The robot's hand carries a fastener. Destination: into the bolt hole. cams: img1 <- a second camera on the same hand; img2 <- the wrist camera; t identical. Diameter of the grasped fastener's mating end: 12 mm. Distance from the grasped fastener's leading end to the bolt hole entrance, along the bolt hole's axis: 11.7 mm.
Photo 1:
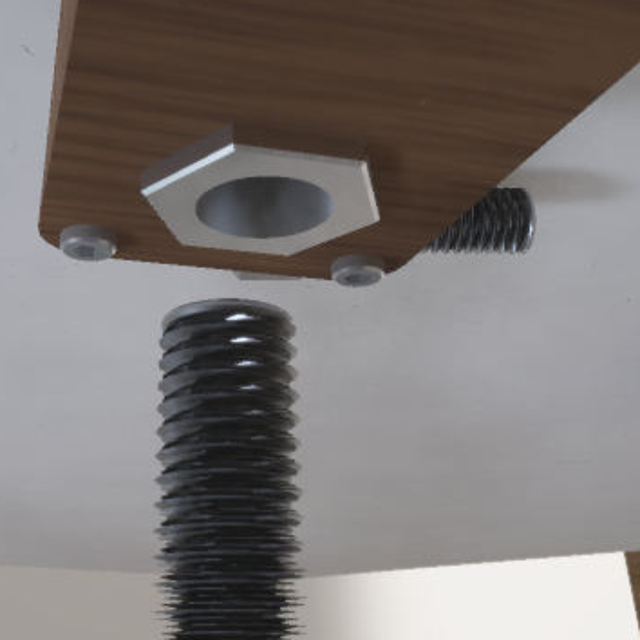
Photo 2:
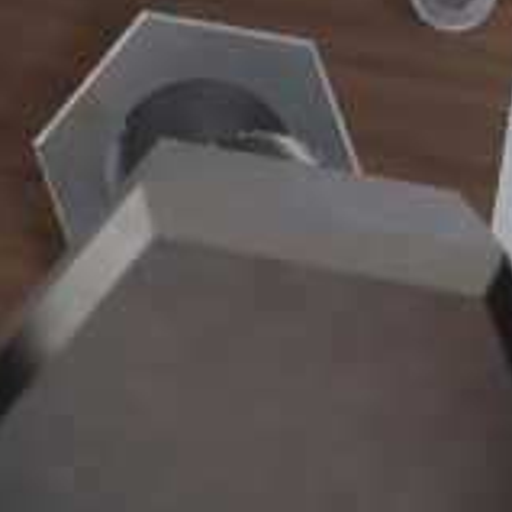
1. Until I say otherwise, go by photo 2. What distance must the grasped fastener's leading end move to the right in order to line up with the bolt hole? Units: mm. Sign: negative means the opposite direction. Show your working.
Tip at (257, 227), bolt hole at (202, 175)
Gap along the axis ≈ 11.7 mm
Pushed straight in, it lands at (256, 196)
Its miss has a component of 54.2 px to the right
Scale that way ≈ 14.64 px/mm
Offset = 54.2 / 14.64 = 3.7 mm
Answer: -3.7

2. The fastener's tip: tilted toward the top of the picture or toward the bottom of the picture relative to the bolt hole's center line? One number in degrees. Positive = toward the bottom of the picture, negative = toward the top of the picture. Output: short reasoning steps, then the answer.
Tip at (257, 227)
30 mm back along its center line: (261, 360)
If it were straight, that would be at (261, 360)
The difference has a component of 0.0 px toward the top of the picture
At about 24.74 px/mm, that's 0.0 / 24.74 = 0.0 mm
Its rear end leans asin(0.0 / 30) = 0° that way
Answer: 0

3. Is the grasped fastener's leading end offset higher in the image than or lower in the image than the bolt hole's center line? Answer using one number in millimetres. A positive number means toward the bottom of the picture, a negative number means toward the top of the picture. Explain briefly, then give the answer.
Tip at (257, 227), bolt hole at (202, 175)
Gap along the axis ≈ 11.7 mm
Pushed straight in, it lands at (256, 196)
Its miss has a component of 20.5 px toward the bottom of the picture
Scale that way ≈ 14.88 px/mm
Offset = 20.5 / 14.88 = 1.4 mm
Answer: 1.4
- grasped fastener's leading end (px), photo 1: (227, 320)
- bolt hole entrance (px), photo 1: (264, 209)
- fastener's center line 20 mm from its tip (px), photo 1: (229, 569)
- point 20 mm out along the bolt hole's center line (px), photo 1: (270, 421)
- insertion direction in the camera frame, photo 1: [0.00, -0.89, 0.46]
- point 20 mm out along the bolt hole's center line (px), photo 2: (191, 229)
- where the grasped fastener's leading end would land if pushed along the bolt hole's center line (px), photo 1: (226, 201)
